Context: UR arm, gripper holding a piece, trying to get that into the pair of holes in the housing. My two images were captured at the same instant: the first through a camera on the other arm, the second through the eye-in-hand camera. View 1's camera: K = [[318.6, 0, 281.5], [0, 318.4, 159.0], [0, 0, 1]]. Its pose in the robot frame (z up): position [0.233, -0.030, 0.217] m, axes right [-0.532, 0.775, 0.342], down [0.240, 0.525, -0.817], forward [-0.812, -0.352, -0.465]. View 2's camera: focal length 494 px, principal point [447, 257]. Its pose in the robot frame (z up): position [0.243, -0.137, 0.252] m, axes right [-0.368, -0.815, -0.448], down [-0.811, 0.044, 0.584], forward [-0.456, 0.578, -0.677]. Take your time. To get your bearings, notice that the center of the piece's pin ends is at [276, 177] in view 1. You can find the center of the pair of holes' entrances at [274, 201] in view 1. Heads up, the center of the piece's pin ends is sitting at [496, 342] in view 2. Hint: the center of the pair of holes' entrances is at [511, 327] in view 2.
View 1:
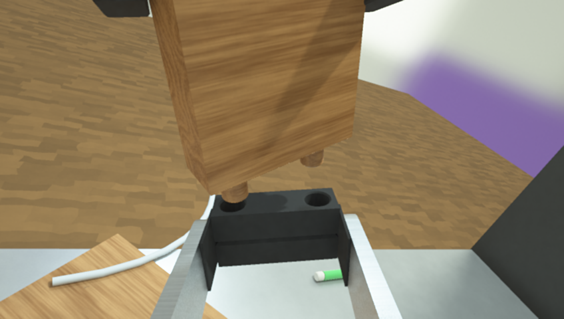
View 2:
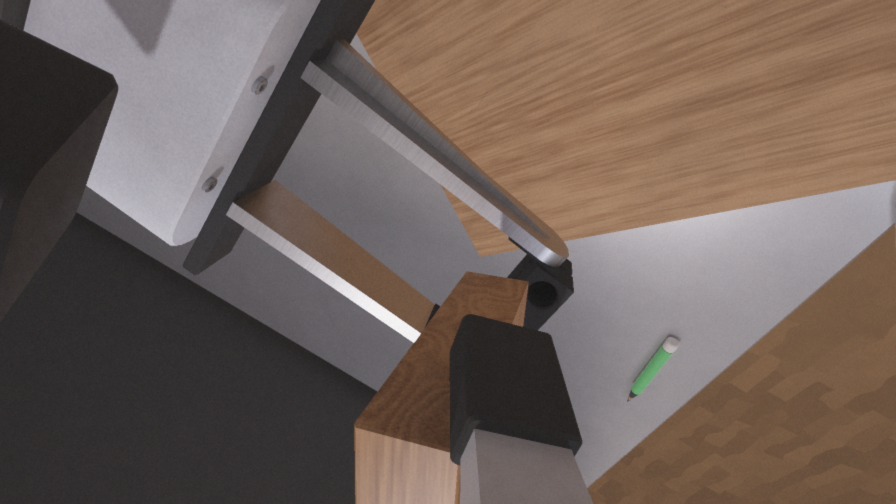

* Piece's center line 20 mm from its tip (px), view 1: [273, 121]
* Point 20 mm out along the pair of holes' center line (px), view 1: [272, 149]
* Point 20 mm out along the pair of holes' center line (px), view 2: [506, 366]
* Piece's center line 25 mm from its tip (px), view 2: [475, 391]
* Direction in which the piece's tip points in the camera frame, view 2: [0.29, -0.32, 0.90]
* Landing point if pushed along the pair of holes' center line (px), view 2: [500, 322]
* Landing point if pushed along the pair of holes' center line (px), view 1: [277, 207]
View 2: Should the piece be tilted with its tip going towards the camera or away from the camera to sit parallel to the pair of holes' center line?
Towards
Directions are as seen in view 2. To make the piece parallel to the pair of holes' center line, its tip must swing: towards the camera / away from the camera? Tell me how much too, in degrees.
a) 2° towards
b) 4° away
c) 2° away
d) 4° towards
d
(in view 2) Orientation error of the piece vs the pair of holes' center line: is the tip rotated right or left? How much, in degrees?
6° right
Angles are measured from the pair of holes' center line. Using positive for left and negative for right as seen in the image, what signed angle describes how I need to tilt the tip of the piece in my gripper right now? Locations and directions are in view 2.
6°
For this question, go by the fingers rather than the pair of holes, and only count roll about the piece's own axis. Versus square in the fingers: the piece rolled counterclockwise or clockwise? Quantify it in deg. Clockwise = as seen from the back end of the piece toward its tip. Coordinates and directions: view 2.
15° counterclockwise
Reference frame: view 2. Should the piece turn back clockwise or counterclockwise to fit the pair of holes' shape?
clockwise
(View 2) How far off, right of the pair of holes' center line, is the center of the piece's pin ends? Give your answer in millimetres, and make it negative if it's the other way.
-3.8
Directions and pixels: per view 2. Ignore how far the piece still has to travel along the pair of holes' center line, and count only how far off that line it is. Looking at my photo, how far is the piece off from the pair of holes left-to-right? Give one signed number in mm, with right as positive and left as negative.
-3.8 mm
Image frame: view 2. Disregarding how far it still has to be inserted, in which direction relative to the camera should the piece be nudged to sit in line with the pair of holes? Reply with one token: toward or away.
away
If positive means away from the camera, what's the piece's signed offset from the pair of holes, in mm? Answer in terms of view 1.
-4.0 mm
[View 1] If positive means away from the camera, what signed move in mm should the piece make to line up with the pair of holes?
+4.0 mm
